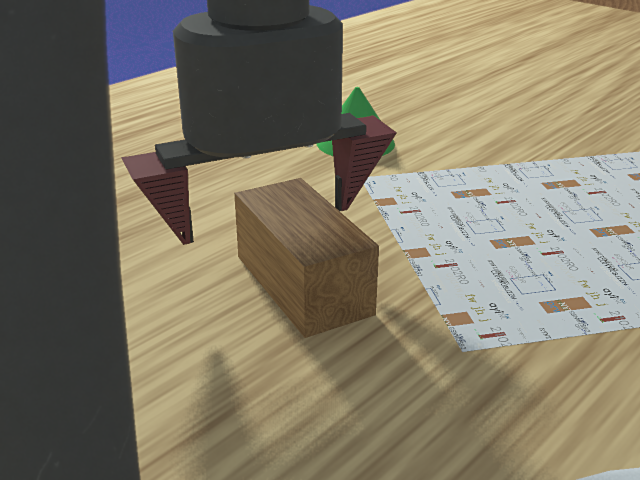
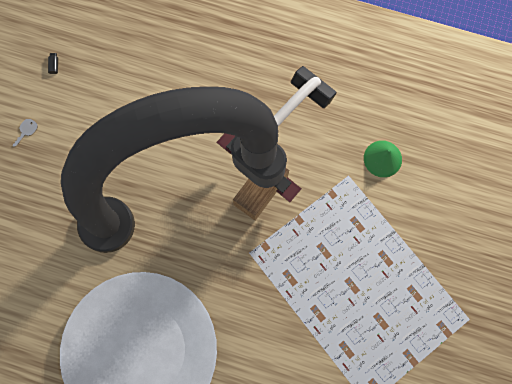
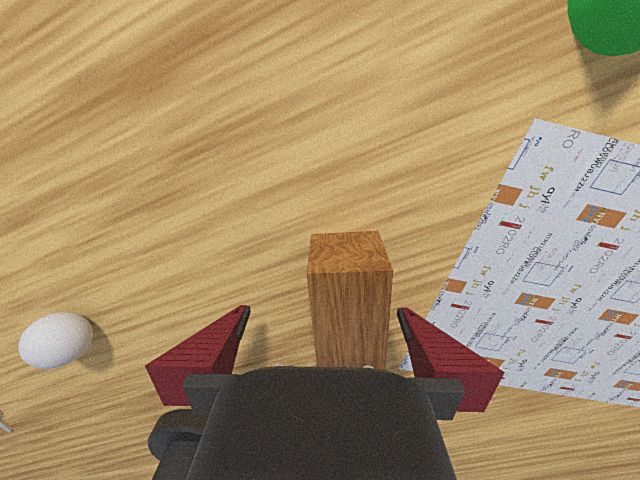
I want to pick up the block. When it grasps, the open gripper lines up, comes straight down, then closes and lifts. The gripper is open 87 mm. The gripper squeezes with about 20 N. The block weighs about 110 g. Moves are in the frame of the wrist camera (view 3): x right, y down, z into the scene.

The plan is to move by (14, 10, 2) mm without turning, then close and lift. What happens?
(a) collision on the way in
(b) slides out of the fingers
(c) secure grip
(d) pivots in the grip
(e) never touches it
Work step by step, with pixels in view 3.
Open fingertips: (275, 324) and (420, 326)
Their height above the table: 40 mm
Way in: clear.
The fingers overlap it by 5 mm from their tips.
Width at the pads: 43 mm
Once gripped, the pads press on it head-on.
Weight: about 110 g
Center of mass: (347, 309), 4 mm horizontally from the middle of where it's gripped
The pads can hold that.
Answer: c

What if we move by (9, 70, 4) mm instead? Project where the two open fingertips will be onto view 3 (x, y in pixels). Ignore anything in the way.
(266, 421) and (409, 424)

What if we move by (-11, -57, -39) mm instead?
(203, 205) and (397, 206)

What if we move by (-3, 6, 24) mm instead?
(256, 308) and (383, 310)

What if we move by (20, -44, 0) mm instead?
(284, 234) and (431, 235)

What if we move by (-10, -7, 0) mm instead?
(233, 297) and (379, 299)

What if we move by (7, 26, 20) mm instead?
(269, 339) and (399, 341)

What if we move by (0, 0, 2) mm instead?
(251, 307) and (396, 309)
